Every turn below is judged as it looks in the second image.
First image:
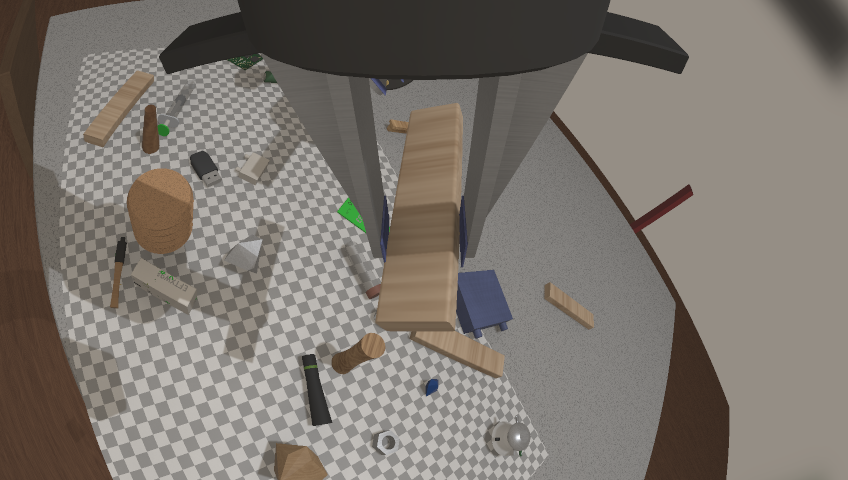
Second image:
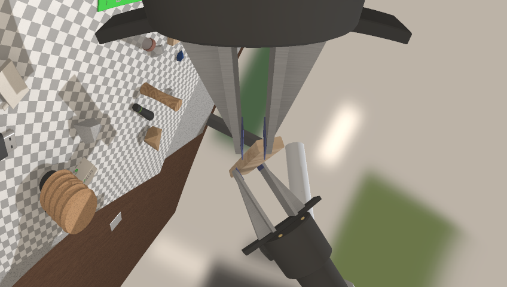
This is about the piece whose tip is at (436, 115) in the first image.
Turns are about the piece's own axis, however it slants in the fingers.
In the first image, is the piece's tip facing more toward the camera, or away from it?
Away
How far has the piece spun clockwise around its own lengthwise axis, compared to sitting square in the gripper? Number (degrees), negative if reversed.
16.8
